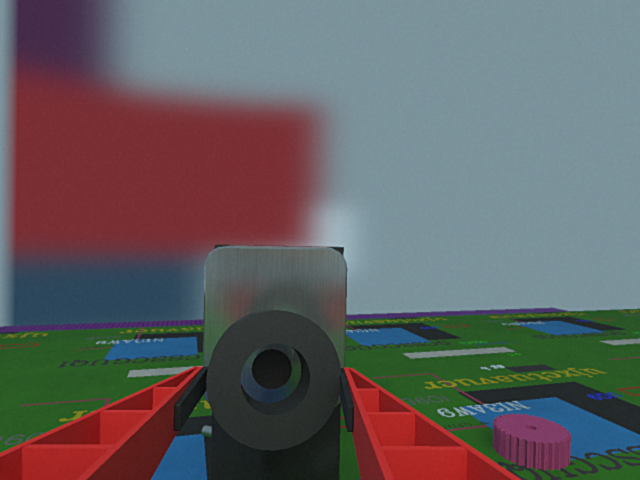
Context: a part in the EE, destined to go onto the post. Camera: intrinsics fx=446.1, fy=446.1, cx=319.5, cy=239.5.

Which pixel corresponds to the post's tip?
(271, 369)

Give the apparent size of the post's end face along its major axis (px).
40 px

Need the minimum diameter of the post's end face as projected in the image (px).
40 px

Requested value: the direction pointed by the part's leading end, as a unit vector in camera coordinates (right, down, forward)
[-0.20, 0.14, 0.97]

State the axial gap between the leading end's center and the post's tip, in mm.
7.0 mm

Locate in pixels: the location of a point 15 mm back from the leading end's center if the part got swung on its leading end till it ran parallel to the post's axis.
(267, 383)

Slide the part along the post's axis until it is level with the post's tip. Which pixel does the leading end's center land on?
(272, 365)

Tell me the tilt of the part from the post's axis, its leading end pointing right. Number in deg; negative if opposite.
-7.5

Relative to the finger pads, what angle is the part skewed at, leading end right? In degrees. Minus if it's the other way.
-9.8

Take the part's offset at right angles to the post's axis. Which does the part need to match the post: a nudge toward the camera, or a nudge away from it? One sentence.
It needs a nudge away from the camera.

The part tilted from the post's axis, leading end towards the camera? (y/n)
no
